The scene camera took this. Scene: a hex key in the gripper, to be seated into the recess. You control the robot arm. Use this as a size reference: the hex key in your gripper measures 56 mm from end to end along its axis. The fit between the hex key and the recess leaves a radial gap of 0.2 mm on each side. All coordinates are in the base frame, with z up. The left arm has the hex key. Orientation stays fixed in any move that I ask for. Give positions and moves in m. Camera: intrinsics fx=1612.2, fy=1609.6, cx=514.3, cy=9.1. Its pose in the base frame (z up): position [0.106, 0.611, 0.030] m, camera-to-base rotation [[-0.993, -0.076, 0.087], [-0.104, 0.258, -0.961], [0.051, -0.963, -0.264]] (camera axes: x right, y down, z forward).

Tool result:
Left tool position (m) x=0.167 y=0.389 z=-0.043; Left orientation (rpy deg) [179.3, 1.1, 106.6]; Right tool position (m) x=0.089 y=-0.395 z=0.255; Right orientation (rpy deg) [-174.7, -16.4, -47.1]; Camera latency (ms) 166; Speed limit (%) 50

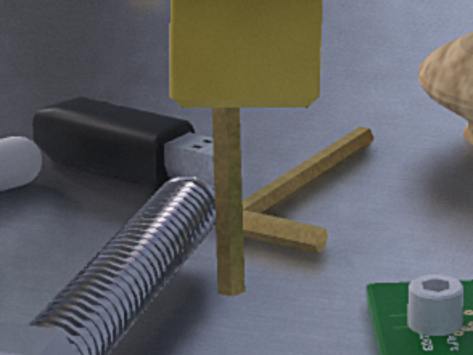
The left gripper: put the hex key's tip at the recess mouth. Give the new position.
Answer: x=0.136 y=0.379 z=-0.043
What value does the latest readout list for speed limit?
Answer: 50%
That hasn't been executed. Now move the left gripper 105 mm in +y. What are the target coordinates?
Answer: x=0.167 y=0.494 z=-0.043
